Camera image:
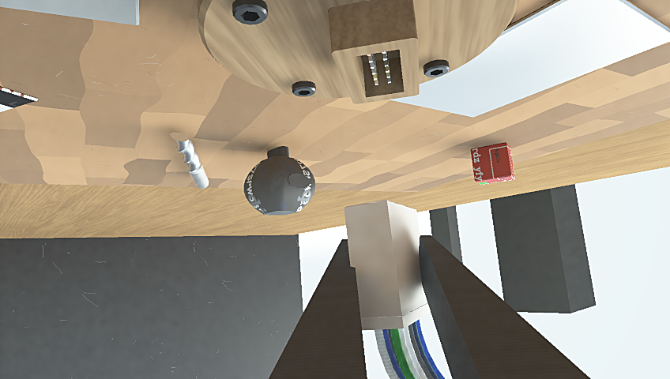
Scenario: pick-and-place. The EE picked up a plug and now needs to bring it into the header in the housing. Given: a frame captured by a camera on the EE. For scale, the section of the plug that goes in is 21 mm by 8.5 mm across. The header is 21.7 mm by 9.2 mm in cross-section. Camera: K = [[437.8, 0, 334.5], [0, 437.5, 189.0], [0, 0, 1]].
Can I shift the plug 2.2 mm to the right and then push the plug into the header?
No. Roll the plug 13.7 deg clockwise, as seen from its rear end. Then make that move, and slide it straight in.
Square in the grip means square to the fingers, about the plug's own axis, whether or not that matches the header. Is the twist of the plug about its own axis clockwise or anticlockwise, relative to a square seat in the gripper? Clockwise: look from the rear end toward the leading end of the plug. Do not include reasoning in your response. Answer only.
anticlockwise
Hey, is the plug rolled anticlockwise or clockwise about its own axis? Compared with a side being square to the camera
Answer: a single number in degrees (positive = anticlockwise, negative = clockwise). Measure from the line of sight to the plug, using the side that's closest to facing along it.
17.7
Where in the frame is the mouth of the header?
(380, 76)
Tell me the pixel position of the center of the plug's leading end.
(383, 207)
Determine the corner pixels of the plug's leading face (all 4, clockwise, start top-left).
(343, 206), (386, 199), (416, 208), (380, 214)
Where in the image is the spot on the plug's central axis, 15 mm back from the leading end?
(392, 281)
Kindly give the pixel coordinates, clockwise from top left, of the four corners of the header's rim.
(351, 57), (399, 49), (404, 91), (365, 97)
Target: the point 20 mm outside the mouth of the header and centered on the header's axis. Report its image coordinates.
(389, 166)
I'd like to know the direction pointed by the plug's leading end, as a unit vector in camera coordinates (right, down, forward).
[-0.11, -0.98, 0.18]
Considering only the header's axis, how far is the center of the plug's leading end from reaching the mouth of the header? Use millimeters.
28.4 mm
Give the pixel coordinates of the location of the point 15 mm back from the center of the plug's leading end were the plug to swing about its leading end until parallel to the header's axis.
(390, 282)
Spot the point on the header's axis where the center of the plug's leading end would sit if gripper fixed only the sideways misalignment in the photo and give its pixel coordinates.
(393, 206)
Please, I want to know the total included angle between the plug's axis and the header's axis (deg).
1.7
